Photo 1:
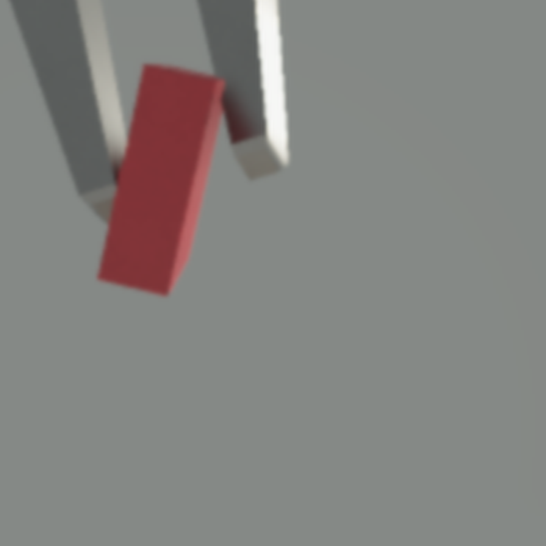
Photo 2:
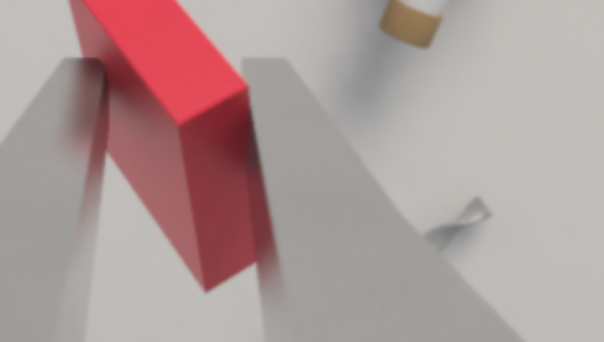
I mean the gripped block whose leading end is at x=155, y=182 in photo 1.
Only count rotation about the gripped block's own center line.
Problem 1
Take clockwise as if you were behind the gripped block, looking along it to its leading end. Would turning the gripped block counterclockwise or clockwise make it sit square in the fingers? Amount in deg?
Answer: Clockwise, 31°

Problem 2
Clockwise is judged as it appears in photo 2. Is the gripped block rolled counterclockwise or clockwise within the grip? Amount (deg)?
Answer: Counterclockwise, 31°
